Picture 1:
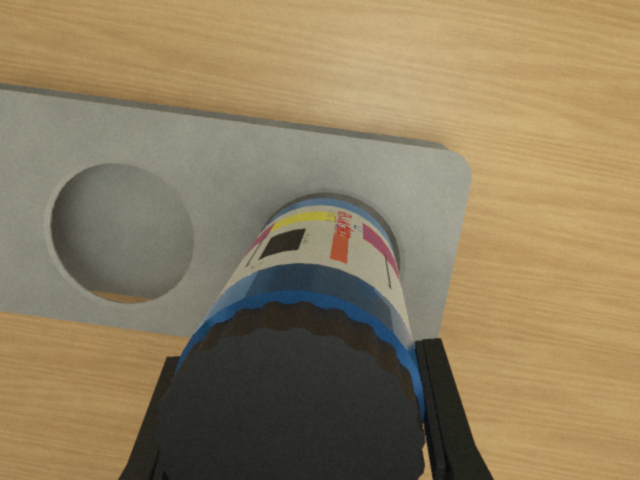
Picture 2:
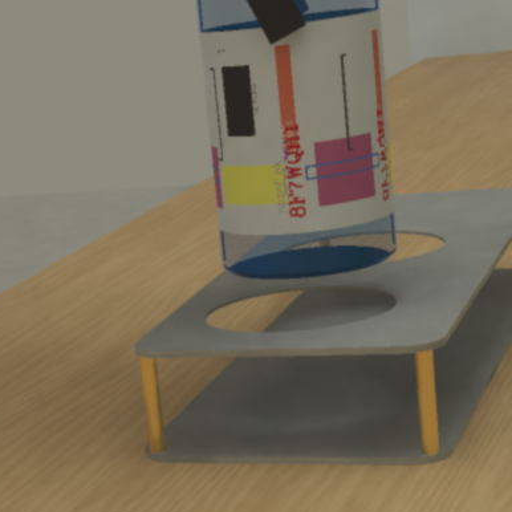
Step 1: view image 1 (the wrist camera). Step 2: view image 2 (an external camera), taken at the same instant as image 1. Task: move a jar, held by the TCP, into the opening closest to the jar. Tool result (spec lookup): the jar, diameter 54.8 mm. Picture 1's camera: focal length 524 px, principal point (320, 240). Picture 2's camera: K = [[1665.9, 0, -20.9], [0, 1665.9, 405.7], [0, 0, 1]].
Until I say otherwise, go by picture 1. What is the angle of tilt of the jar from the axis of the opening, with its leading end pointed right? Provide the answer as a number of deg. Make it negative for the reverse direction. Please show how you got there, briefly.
Leading end at (323, 266)
50 mm back along its center line: (313, 322)
If it were straight, that would be at (317, 322)
The difference has a component of 4.1 px left
At about 3.39 px/mm, that's 4.1 / 3.39 = 1.2 mm
Its rear end leans asin(1.2 / 50) = 1° that way, so its leading end points right
Answer: 1

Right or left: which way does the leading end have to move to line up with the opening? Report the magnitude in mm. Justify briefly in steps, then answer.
Leading end at (323, 266), opening at (326, 265)
Gap along the axis ≈ 13.9 mm
Pushed straight in, it lands at (325, 255)
Its miss has a component of 2.3 px left
Scale that way ≈ 2.42 px/mm
Offset = 2.3 / 2.42 = 1.0 mm
Answer: right, 1.0 mm

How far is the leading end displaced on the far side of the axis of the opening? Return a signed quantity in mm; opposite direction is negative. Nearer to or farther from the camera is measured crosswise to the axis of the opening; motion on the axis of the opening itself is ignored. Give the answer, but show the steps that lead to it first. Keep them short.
Picture 1: leading end at (323, 266), opening at (326, 265)
Picture 2: leading end at (309, 261), opening at (299, 305)
Let g be the gap along the axis, d the offset away from picture 1's camera, and s the offset to the right in picture 1
s ≈ -1.0 mm
In picture 1 it looks 0.7 mm out along the axis: 0.33 g + 0.95 d + 0.01 s = 0.7
In picture 2 it looks 13.5 mm out along the axis: 0.97 g + 0.06 d - 0.23 s = 13.5
Solving: g = 13.9 mm, d = -4.1 mm
Answer: -4.1

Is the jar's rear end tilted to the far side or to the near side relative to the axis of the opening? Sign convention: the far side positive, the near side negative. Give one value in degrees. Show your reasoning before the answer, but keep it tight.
If it were straight, the jar would be seen about 19° from end-on
It's seen about 20° from end-on
Its rear end leans 20 - 19 = 1° to the far side, so its leading end points to the near side
Answer: 1

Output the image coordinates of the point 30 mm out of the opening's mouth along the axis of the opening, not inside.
(323, 292)

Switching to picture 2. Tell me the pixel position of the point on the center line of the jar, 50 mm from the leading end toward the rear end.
(295, 104)

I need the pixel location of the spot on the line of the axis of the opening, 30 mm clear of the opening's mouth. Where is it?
(291, 213)

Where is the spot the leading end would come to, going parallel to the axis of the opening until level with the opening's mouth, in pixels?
(313, 304)
